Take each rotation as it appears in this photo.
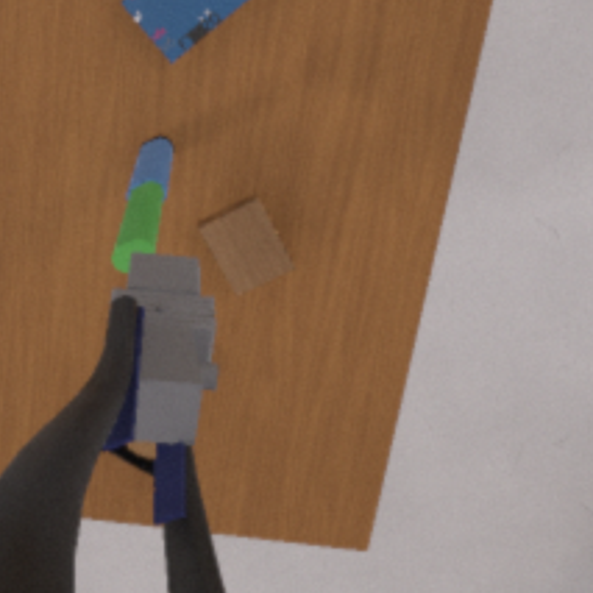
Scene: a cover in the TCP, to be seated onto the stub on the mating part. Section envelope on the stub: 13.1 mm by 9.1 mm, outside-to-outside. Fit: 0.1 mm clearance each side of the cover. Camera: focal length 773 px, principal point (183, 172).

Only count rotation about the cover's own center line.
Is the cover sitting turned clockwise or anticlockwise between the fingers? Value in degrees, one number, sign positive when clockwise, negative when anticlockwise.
32
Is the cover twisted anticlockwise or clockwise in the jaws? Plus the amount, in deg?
32° clockwise
